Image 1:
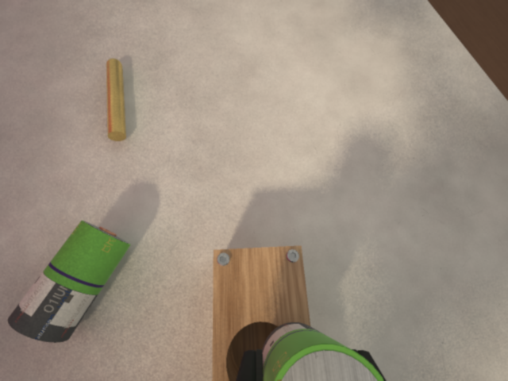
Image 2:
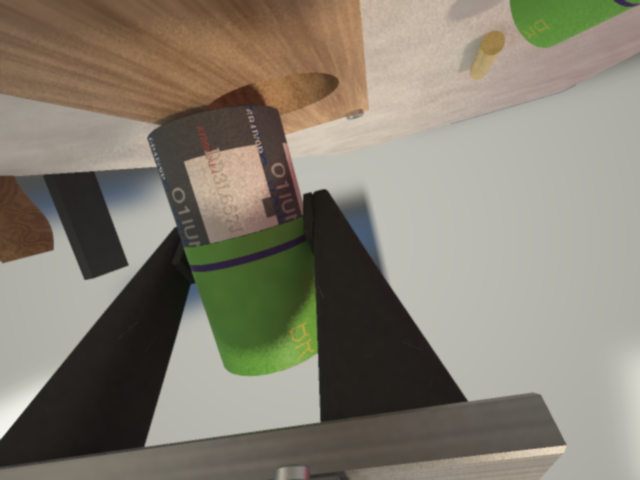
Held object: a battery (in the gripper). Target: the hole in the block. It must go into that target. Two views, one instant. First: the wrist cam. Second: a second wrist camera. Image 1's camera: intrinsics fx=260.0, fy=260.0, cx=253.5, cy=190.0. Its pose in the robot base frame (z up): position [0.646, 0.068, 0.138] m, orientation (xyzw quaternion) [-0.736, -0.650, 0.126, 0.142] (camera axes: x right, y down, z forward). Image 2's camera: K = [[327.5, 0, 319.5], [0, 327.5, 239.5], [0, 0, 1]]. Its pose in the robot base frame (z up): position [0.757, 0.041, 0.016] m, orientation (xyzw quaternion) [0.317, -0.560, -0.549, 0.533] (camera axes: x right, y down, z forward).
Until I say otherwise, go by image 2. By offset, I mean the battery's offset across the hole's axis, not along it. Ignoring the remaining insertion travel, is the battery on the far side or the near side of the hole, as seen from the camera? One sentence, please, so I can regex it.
It is on the far side.
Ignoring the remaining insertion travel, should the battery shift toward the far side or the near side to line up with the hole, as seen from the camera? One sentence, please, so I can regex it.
It should shift toward the near side.
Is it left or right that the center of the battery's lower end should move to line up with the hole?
Right
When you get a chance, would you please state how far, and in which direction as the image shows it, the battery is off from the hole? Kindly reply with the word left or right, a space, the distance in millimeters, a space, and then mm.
left 15 mm
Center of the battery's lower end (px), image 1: [296, 361]
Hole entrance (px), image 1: [261, 361]
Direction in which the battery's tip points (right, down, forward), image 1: [0.00, 0.37, 0.93]
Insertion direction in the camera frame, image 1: [0.00, 0.37, 0.93]
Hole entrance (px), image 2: [272, 101]
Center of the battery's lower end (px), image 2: [216, 126]
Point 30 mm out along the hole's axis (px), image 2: [304, 219]
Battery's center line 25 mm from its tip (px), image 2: [244, 220]
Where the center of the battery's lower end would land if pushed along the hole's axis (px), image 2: [214, 119]
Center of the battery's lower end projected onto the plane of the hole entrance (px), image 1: [295, 360]
